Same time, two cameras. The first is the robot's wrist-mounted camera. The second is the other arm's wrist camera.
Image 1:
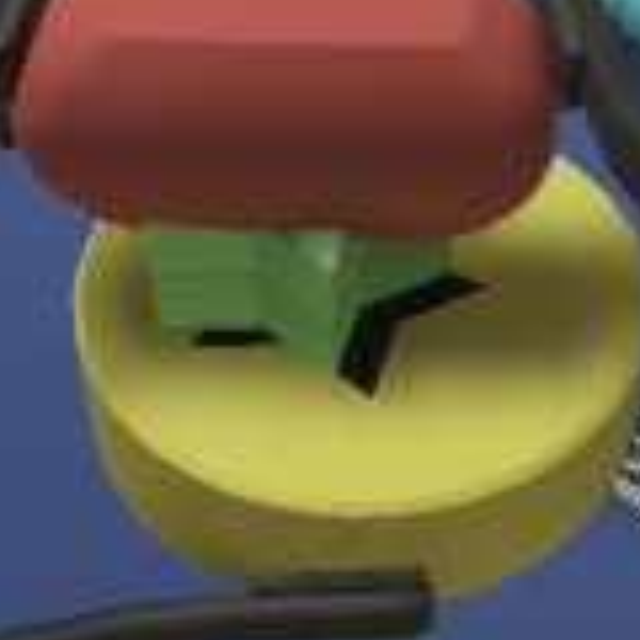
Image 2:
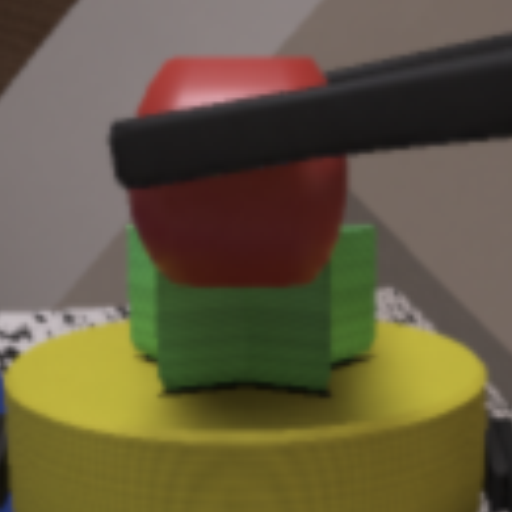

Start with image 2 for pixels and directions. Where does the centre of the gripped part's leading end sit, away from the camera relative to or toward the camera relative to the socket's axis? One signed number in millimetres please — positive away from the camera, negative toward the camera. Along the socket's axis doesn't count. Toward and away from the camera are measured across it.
-3.3
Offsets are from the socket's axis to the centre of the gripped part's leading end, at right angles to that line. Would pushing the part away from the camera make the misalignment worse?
No
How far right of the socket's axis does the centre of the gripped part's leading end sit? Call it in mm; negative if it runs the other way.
-0.1
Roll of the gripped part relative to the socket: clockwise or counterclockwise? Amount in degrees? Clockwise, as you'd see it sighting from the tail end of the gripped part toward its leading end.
0°
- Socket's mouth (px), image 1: (328, 283)
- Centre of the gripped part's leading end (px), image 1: (294, 271)
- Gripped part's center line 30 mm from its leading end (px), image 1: (284, 35)
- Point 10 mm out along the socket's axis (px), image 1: (326, 212)
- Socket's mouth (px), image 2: (251, 367)
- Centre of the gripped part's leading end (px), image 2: (250, 360)
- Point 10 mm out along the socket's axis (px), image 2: (250, 284)
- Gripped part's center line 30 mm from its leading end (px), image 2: (247, 99)
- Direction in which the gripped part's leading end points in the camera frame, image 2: [0.00, 0.99, 0.12]
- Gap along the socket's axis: 1.7 mm
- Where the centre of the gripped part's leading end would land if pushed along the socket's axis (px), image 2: (250, 374)
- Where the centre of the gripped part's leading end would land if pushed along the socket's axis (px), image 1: (295, 283)
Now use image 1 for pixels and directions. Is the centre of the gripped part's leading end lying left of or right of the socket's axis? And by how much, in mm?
Left, 3.3 mm
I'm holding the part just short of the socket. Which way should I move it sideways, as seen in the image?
Right.
